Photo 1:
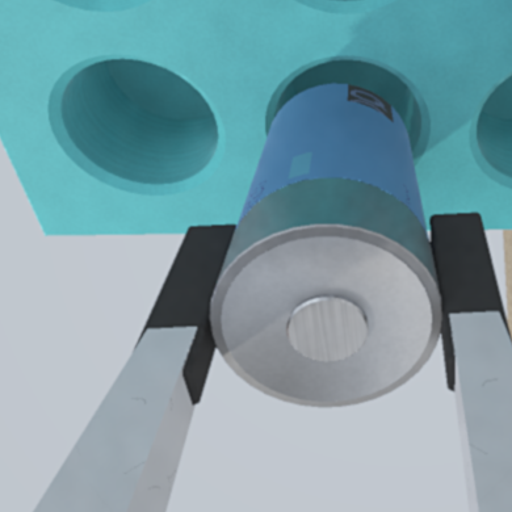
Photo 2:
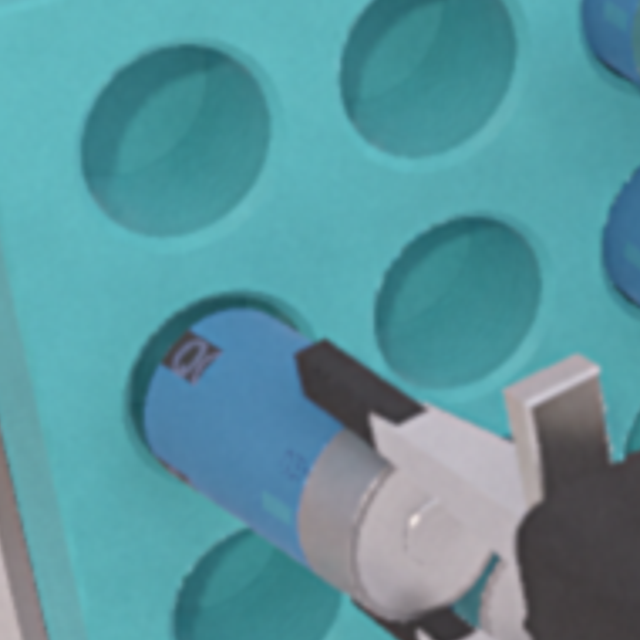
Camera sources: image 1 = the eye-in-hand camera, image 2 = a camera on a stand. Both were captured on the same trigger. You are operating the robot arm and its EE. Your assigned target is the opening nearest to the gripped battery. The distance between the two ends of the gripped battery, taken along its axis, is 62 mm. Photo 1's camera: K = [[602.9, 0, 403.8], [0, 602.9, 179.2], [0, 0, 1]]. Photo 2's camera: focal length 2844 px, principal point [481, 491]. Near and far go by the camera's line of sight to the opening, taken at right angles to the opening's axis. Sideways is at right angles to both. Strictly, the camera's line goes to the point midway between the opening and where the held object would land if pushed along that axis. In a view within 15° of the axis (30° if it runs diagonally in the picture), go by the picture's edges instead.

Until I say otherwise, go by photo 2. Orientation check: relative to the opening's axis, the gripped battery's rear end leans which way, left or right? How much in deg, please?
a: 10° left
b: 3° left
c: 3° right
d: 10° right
d

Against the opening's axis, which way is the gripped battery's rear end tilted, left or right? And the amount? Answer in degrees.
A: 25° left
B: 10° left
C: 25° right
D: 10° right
D

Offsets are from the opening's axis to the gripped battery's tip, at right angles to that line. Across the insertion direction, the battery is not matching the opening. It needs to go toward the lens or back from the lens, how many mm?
Back from the lens, 3.0 mm.

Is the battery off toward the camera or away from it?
toward
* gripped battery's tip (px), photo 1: [339, 151]
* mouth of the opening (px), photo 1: [348, 130]
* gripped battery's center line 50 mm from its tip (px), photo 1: [331, 279]
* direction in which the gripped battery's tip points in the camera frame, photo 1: [-0.07, -0.45, 0.89]
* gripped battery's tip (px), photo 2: [222, 396]
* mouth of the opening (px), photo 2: [224, 390]
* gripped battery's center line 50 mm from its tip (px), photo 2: [390, 503]
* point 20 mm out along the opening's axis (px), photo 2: [267, 437]
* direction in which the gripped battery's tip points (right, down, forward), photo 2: [-0.62, -0.38, 0.69]
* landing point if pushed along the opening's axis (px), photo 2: [211, 383]
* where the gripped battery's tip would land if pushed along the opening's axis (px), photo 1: [339, 138]
